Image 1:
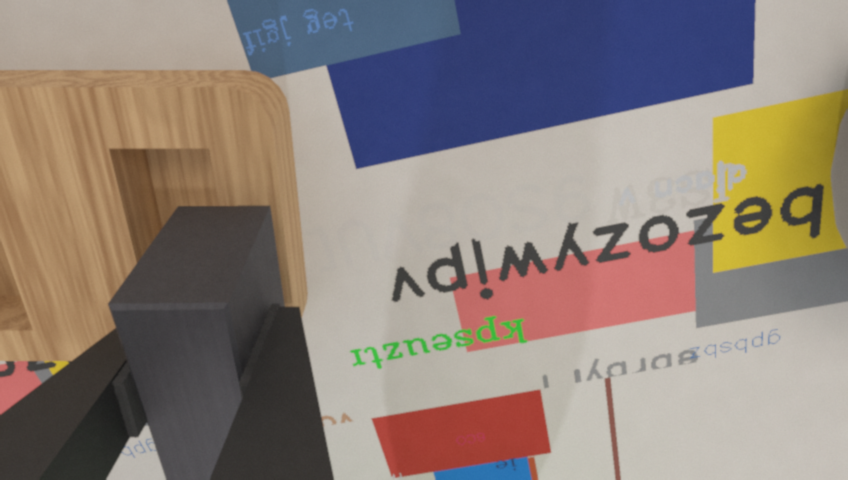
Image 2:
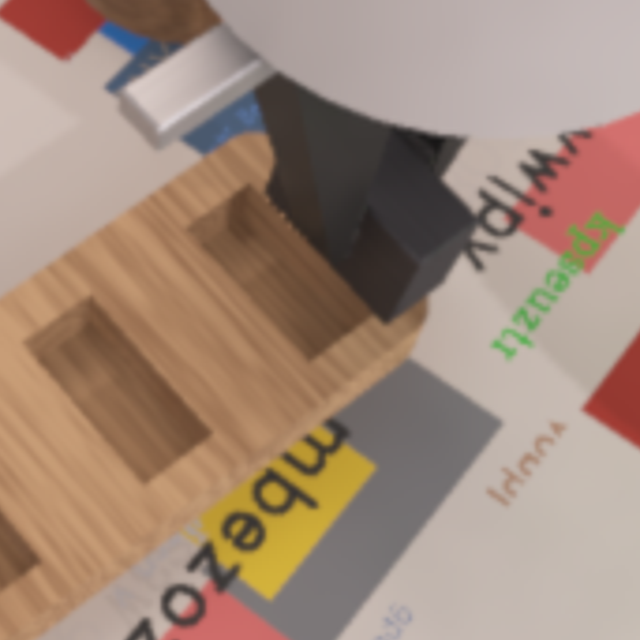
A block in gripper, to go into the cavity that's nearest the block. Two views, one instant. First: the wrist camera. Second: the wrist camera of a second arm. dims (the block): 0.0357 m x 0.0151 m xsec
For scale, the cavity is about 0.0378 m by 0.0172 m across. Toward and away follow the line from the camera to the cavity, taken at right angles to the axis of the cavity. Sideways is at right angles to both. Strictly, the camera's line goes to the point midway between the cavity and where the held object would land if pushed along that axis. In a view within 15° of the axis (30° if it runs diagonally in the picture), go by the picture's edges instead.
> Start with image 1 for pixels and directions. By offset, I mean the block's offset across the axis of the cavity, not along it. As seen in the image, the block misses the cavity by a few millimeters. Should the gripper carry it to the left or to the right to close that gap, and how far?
To the left, 14 mm
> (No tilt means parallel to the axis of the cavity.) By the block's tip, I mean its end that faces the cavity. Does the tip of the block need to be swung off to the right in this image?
Yes.
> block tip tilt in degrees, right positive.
-3
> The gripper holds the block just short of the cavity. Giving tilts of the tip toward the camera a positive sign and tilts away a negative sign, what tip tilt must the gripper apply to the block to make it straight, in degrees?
-3°
